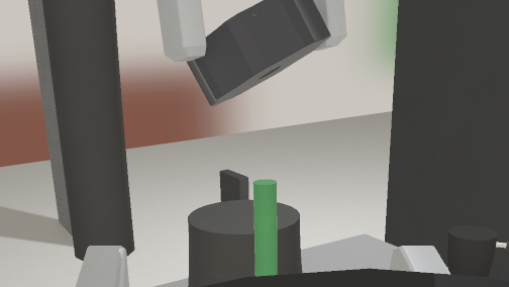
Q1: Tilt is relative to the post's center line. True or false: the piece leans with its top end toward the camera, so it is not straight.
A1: False
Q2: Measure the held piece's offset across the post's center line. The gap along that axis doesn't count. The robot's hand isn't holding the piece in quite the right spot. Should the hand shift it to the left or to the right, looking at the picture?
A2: It should shift it to the left.
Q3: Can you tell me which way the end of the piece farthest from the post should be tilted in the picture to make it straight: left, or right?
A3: Right
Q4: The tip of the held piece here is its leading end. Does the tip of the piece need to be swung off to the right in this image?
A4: No.
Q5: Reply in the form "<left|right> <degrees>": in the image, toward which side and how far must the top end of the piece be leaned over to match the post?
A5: right 27
